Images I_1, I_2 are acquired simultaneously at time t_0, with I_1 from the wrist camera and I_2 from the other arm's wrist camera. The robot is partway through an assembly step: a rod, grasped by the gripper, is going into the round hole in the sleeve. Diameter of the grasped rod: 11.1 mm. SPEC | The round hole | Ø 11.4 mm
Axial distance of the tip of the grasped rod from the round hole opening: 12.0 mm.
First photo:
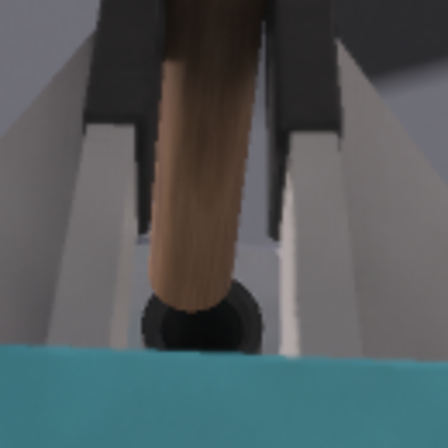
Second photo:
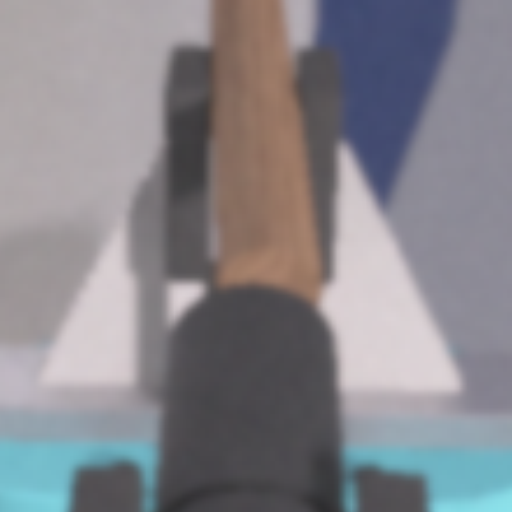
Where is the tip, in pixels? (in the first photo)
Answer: [190, 272]
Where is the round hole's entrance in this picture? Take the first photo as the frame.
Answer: [202, 323]
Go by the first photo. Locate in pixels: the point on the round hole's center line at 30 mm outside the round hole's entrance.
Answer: [207, 168]
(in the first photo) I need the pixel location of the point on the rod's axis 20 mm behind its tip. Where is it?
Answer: [200, 166]
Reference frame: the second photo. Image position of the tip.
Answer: [270, 292]
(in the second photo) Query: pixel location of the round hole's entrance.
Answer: [252, 353]
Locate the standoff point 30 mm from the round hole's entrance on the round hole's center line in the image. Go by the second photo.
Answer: [254, 194]
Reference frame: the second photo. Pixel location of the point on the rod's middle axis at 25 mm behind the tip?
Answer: [260, 176]
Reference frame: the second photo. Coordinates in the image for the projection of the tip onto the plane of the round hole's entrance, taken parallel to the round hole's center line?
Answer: [270, 363]
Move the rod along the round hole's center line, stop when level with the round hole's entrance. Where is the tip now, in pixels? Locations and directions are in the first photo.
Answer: [189, 331]
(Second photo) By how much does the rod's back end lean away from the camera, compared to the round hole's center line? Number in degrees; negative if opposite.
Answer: 1
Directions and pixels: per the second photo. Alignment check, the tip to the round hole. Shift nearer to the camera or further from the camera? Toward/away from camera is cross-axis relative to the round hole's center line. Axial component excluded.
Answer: nearer
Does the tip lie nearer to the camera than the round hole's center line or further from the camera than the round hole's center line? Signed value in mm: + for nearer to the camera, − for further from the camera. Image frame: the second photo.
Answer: -1.2
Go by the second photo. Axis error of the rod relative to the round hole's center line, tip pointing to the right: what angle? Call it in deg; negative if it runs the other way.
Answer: 3
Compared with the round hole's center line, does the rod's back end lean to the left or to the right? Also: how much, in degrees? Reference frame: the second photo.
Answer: 3° left
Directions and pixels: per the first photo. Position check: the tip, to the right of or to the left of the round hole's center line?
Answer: left
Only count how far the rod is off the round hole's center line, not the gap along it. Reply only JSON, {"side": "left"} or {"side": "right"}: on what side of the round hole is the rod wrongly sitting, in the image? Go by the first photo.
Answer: {"side": "left"}
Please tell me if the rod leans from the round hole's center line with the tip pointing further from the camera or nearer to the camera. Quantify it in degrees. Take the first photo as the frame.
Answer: 1° further
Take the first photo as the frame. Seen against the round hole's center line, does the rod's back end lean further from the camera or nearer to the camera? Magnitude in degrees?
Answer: 1° nearer
